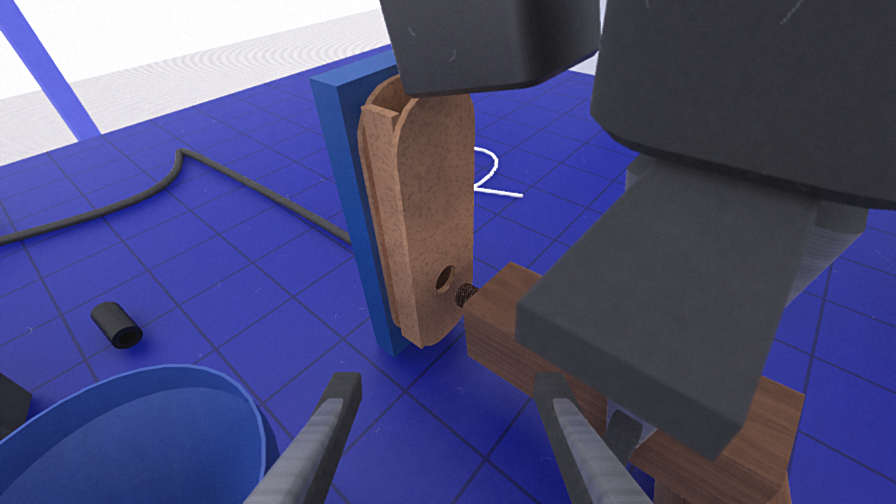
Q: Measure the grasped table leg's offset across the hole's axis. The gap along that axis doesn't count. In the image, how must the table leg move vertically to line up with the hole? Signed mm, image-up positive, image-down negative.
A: +1.8 mm
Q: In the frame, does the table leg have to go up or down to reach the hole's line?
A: It has to go up in the frame.
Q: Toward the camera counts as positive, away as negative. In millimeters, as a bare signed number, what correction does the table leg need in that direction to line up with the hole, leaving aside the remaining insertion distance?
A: 2.5
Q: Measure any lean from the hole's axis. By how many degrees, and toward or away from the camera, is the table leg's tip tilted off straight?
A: 6 degrees, away from the camera.
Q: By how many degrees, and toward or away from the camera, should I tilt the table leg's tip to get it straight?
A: 6 degrees, toward the camera.
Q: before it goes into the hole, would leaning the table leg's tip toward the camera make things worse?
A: no
